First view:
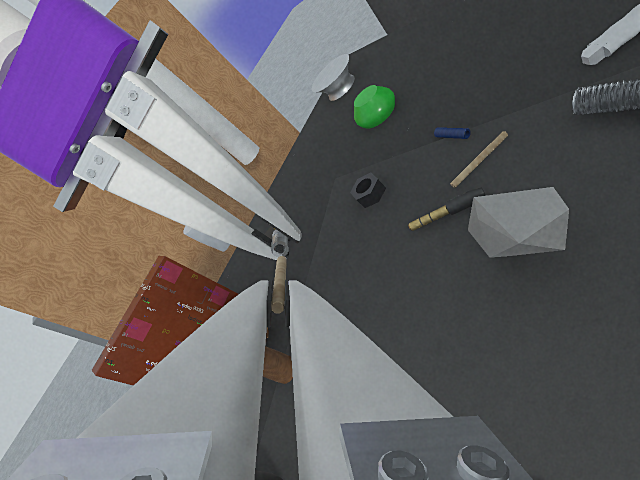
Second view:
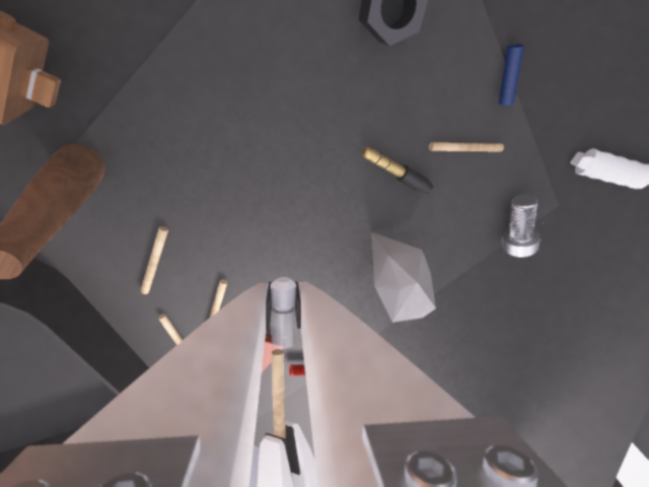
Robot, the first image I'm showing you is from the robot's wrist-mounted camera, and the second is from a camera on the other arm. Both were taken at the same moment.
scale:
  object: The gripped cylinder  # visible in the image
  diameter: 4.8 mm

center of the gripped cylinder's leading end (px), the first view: x=281, y=260
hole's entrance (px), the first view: x=279, y=249
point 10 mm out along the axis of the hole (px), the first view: x=279, y=256
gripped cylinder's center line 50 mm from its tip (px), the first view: x=277, y=307
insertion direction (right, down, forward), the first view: [-0.10, -0.32, 0.94]
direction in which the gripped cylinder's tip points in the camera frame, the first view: [-0.08, -0.28, 0.96]
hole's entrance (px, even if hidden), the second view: x=283, y=341
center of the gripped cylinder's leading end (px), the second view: x=277, y=351
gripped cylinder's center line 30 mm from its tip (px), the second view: x=279, y=417
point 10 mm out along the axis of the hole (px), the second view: x=283, y=364
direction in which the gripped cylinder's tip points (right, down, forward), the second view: [0.01, -0.97, -0.24]
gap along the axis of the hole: 6 mm
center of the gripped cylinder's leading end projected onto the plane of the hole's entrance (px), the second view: x=277, y=337
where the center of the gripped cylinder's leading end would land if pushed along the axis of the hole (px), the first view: x=281, y=255

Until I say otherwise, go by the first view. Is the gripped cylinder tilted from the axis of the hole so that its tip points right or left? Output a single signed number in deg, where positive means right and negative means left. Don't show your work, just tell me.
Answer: 1

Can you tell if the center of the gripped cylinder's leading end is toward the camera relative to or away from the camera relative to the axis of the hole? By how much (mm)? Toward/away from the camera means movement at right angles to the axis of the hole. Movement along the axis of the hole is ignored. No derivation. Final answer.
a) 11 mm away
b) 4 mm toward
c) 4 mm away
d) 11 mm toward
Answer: c

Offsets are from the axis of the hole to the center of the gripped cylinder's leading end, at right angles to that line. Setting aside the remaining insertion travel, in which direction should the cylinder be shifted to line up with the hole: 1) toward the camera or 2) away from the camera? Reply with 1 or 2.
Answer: 1

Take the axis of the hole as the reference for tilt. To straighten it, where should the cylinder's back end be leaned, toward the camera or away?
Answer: It should be leaned away from the camera.

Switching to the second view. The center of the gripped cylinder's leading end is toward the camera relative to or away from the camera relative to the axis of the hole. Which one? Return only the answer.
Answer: away

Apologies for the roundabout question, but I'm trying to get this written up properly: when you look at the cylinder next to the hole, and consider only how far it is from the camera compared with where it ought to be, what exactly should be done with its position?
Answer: Move it closer to the camera
